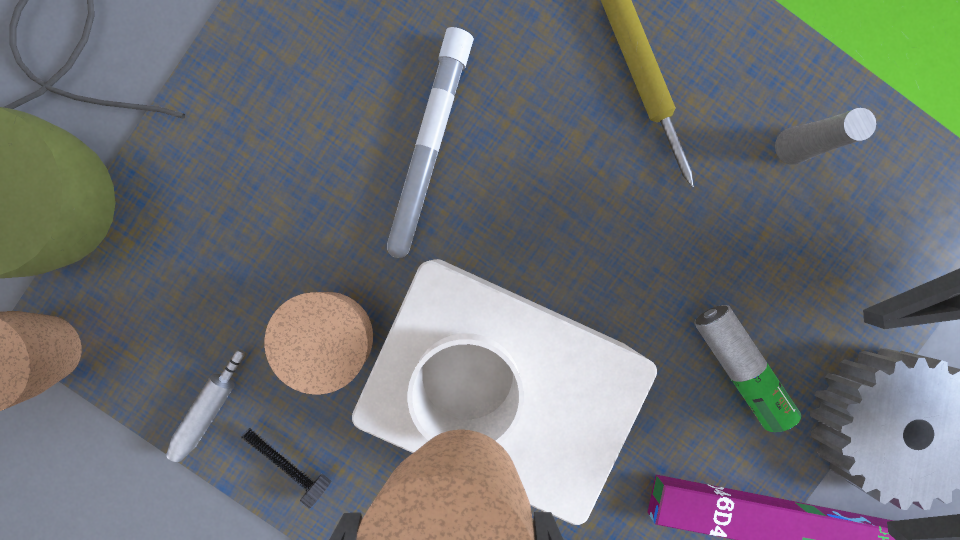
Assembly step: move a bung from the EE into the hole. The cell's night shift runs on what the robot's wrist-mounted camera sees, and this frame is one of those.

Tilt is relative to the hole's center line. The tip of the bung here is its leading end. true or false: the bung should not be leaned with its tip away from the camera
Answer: false

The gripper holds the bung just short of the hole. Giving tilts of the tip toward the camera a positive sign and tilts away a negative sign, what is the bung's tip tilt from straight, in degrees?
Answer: +7°

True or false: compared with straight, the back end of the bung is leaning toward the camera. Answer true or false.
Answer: false

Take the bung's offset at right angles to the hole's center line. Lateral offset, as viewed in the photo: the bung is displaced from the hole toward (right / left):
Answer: Right

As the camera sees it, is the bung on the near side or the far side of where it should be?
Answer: the far side

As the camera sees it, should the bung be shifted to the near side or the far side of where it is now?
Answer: the near side

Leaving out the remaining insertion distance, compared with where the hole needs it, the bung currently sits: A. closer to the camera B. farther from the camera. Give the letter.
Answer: B

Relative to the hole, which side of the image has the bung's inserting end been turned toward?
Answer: Right
